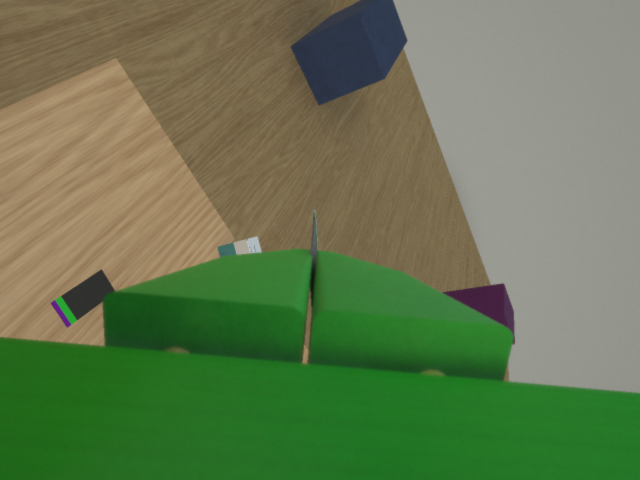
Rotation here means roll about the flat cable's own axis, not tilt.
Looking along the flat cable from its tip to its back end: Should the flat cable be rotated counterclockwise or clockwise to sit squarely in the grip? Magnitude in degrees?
8° counterclockwise

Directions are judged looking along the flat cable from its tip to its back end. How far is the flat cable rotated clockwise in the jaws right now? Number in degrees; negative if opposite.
8

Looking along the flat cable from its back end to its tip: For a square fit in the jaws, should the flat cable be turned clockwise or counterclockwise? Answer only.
clockwise
